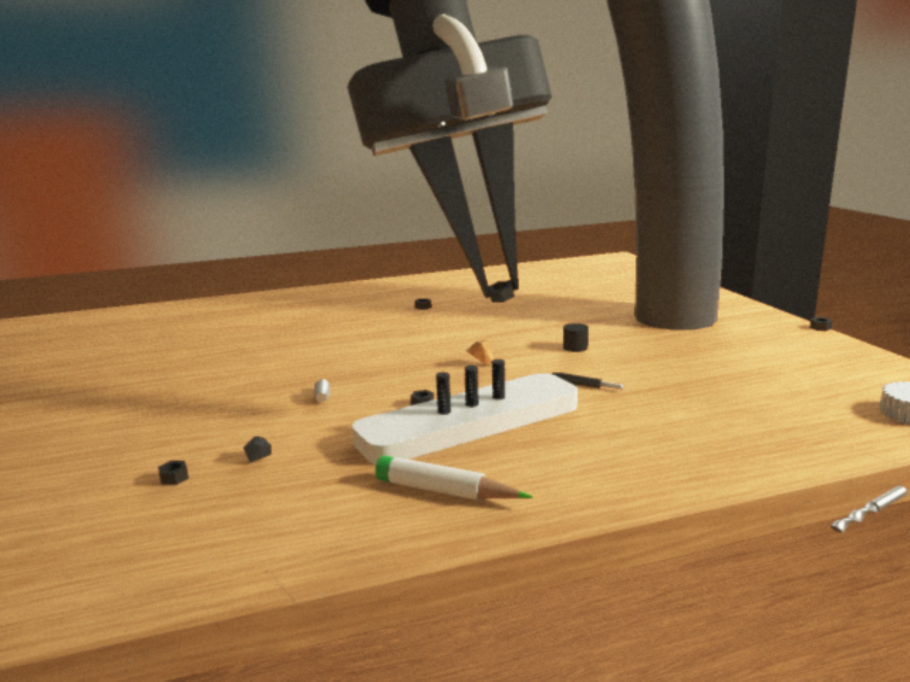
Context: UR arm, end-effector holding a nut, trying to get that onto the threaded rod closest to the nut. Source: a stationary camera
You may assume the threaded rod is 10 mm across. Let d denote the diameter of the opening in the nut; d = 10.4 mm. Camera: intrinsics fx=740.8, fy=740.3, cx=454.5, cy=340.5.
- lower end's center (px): (502, 297)
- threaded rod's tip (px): (498, 360)
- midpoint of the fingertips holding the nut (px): (502, 294)
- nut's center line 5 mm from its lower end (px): (501, 290)
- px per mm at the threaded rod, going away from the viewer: 0.5
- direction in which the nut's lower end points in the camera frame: [0.28, 0.84, 0.46]
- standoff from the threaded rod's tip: 47 mm
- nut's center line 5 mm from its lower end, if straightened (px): (502, 289)
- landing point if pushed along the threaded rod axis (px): (503, 361)
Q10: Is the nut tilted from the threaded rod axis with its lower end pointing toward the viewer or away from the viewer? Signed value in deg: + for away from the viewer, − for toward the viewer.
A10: 9.9
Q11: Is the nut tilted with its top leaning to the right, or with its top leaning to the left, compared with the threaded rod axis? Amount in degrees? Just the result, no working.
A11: 14.0° left
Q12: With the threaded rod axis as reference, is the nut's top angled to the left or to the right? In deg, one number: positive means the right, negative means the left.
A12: -14.0
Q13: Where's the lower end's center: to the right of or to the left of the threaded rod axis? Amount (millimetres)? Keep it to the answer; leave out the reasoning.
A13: 4 mm right
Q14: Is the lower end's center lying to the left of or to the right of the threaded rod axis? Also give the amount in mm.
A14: 4 mm right
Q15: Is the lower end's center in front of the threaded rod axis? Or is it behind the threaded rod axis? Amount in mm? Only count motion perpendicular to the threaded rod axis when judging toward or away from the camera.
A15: Can't tell exactly from this view: probably between 6 mm in front and 6 mm behind. A closer look or another angle would help.
